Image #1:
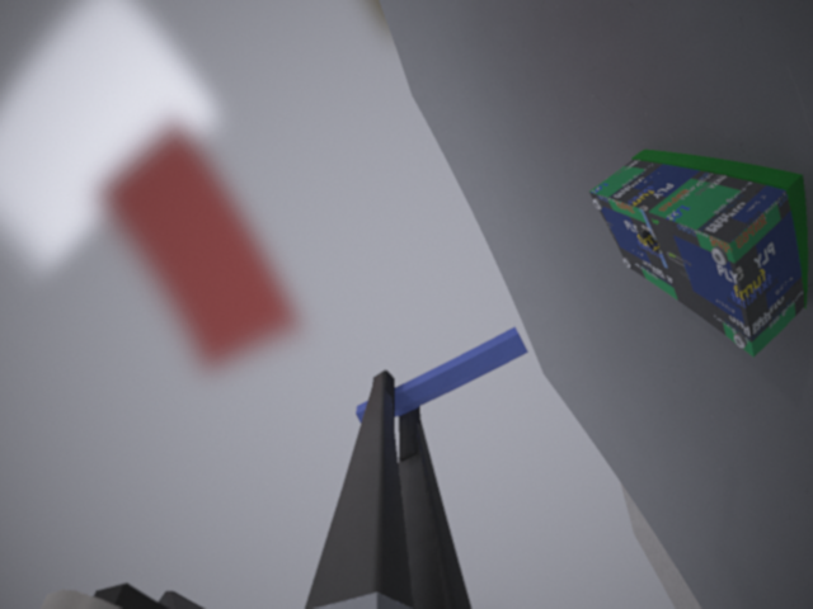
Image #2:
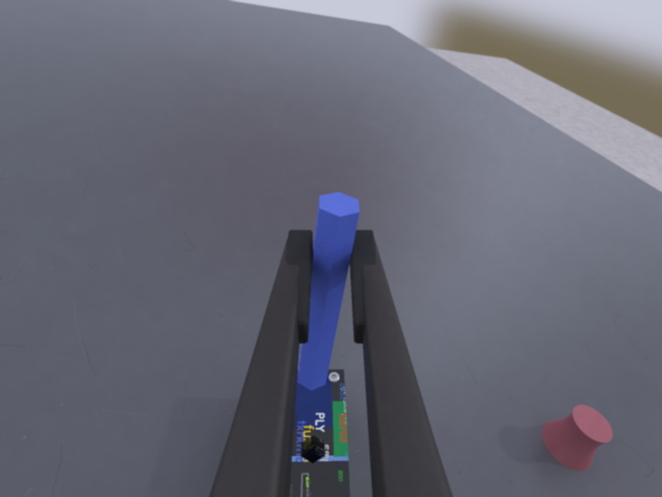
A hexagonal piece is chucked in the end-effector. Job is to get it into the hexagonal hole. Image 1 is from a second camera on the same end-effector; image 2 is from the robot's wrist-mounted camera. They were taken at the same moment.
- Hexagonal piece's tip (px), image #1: (521, 339)
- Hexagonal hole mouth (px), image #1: (650, 240)
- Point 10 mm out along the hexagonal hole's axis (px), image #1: (632, 254)
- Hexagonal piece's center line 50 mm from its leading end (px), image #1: (406, 397)
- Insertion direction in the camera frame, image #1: [0.79, -0.57, -0.23]
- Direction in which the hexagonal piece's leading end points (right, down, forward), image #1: [0.86, -0.47, -0.20]
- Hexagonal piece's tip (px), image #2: (311, 376)
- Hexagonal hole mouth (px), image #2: (313, 449)
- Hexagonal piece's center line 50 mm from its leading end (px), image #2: (329, 268)
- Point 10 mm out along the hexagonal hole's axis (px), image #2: (312, 438)
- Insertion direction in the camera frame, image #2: [0.00, 0.78, 0.63]
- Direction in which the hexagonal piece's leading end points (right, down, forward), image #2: [-0.12, 0.78, 0.62]
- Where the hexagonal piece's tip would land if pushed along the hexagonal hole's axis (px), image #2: (316, 460)
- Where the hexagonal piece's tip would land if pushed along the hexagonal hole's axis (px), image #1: (656, 241)
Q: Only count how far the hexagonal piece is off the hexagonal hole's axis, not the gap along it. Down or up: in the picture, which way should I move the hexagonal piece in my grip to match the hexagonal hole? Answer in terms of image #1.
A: up
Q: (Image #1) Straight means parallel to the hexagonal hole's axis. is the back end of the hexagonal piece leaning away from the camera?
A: no
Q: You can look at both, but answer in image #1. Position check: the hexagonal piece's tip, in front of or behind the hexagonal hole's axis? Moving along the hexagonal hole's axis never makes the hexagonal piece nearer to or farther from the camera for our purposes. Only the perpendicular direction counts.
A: In front
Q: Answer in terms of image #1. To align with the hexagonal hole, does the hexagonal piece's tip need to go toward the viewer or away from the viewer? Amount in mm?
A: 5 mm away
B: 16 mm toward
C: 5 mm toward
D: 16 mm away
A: A
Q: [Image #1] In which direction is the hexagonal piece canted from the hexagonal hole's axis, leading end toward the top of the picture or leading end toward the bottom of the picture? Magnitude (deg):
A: Down, 6°
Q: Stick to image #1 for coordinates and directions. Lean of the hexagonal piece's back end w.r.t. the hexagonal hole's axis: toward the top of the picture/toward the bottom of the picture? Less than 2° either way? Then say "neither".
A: Up
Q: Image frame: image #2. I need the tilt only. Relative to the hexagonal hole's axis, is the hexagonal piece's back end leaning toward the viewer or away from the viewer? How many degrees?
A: 0°
